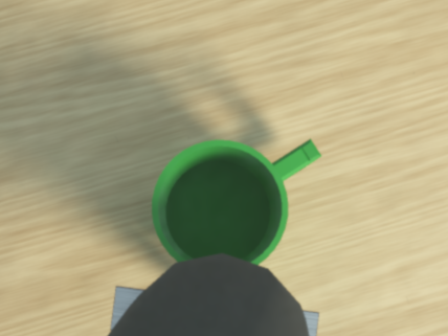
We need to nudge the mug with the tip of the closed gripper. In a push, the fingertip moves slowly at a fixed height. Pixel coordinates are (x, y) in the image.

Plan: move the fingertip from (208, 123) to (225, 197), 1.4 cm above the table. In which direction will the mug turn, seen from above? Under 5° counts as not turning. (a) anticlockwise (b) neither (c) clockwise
b
